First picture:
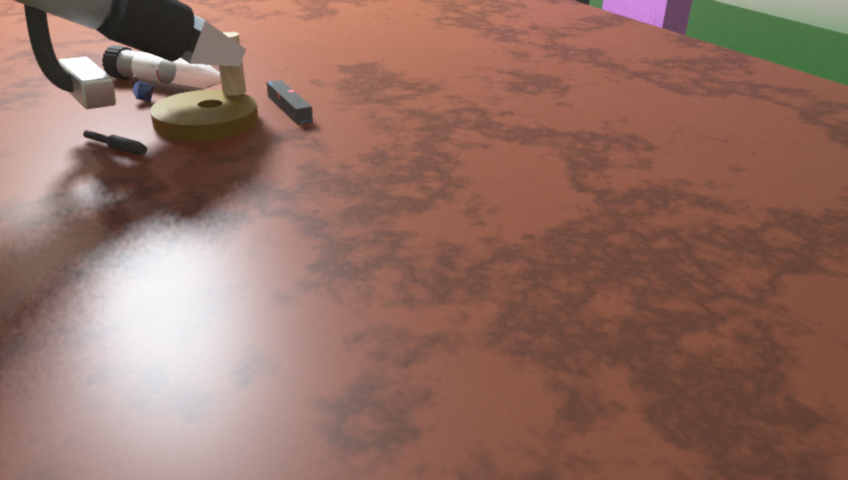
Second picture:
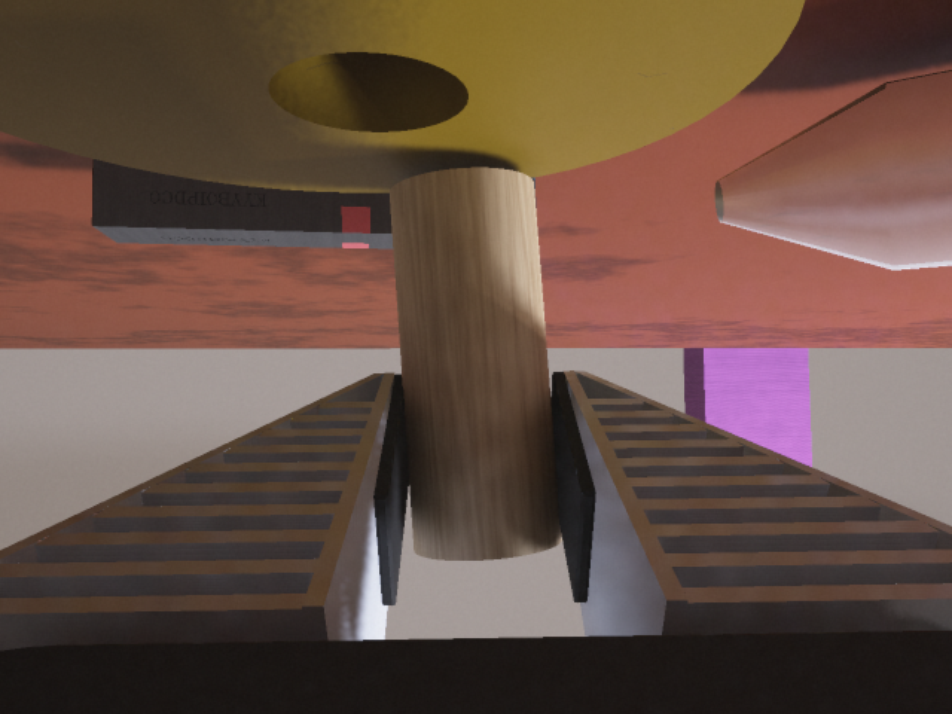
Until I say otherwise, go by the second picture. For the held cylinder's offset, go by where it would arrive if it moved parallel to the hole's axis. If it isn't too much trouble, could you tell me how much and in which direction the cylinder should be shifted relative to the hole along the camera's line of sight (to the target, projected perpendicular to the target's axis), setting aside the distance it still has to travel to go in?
26.7 mm toward the camera
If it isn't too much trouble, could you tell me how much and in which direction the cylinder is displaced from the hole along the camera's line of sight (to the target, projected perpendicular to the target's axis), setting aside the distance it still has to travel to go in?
26.7 mm away from the camera
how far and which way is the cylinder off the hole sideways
11.0 mm right
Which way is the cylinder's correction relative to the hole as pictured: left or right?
Left
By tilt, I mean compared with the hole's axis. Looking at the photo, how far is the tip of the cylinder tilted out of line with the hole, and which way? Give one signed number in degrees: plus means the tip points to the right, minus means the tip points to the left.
-4°
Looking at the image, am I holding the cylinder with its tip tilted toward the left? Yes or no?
Yes
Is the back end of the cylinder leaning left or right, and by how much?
Right, 4°
